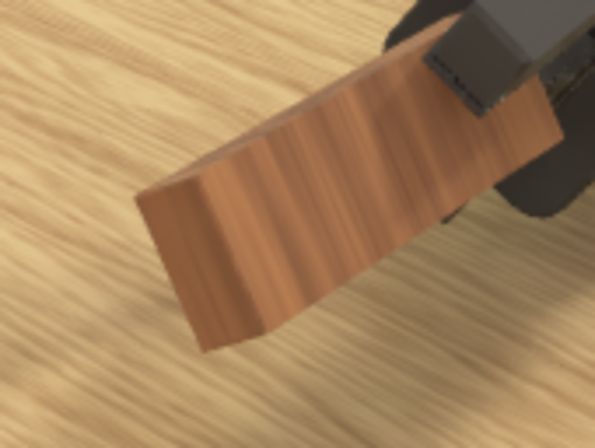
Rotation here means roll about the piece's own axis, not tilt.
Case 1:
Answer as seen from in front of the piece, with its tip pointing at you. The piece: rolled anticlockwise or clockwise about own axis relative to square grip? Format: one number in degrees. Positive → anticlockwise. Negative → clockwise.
-23
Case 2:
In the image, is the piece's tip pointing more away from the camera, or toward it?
Toward
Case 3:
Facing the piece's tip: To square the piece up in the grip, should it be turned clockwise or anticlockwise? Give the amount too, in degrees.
23° anticlockwise
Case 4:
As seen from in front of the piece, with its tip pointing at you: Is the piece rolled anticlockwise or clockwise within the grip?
Clockwise
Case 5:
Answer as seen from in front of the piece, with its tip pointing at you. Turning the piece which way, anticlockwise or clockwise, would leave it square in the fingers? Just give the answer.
Anticlockwise
